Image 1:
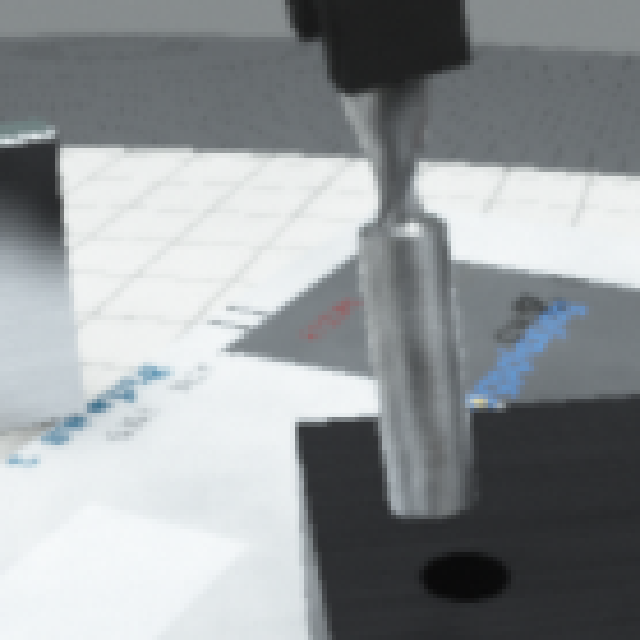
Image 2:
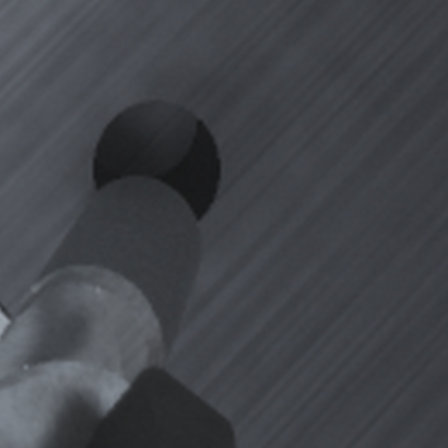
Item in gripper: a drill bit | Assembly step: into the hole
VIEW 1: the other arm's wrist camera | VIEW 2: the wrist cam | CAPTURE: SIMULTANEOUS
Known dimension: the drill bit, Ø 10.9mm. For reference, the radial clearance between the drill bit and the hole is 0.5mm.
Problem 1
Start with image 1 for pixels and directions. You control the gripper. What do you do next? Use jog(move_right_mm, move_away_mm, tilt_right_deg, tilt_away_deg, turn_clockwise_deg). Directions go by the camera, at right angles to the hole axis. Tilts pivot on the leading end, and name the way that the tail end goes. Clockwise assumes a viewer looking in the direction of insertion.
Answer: jog(3.8, 1.4, 7, -9, 0)
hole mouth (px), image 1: (465, 576)
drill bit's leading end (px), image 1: (435, 509)
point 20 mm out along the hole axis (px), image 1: (466, 438)
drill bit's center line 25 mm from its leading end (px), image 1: (411, 311)
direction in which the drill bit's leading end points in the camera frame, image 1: [0.09, 0.94, 0.32]
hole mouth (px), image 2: (156, 168)
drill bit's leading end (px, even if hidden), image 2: (140, 242)
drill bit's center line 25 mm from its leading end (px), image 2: (104, 314)
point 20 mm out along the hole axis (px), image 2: (177, 233)
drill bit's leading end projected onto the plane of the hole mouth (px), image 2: (130, 206)
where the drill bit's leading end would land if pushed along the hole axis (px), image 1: (436, 582)
